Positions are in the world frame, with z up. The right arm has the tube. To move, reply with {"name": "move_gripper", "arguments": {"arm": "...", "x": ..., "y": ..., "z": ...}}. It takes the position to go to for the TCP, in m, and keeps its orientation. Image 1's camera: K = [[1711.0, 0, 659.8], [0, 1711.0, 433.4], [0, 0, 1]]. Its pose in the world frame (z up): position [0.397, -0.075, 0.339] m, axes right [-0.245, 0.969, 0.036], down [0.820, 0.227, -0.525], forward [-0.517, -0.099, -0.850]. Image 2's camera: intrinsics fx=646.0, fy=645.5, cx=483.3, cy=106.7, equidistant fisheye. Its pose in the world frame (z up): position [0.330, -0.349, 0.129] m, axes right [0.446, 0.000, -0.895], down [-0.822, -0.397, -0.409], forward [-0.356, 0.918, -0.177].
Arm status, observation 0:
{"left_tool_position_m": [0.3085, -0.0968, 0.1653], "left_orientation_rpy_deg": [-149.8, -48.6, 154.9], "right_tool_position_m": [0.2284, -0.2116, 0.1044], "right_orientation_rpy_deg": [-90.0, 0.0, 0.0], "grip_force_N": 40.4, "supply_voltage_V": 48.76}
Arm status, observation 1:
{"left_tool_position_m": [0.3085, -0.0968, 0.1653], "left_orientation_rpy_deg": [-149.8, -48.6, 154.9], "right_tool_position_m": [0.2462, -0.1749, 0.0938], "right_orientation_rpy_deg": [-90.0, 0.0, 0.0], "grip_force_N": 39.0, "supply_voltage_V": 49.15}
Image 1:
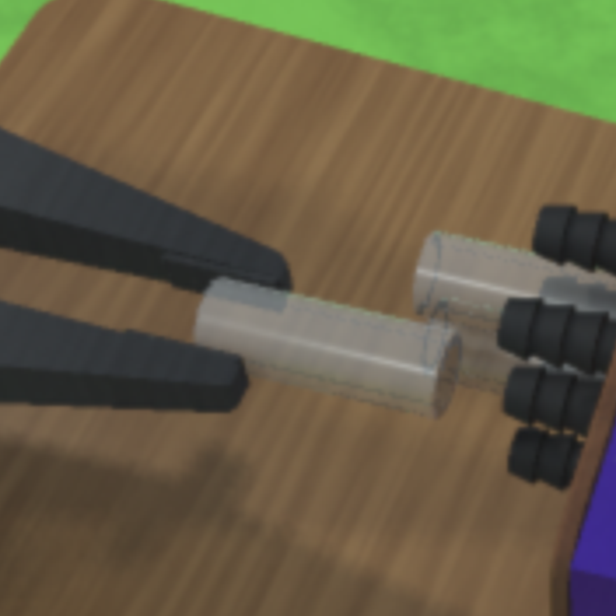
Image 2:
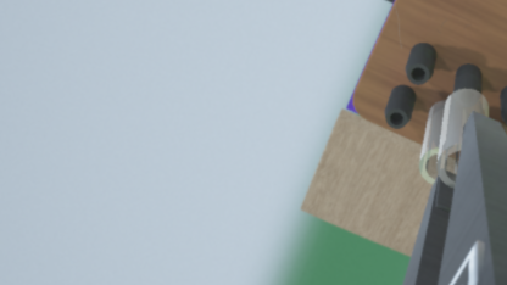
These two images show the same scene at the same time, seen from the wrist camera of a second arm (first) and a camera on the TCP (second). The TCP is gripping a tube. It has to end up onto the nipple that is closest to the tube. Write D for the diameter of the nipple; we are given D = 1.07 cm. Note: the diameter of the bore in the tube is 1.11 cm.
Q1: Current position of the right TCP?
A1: [0.2462, -0.1749, 0.0938]

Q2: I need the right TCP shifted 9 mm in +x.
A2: {"name": "move_gripper", "arguments": {"arm": "right", "x": 0.2552, "y": -0.1749, "z": 0.0938}}

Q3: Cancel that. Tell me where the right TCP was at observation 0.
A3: [0.2284, -0.2116, 0.1044]

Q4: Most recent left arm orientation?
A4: [-149.8, -48.6, 154.9]
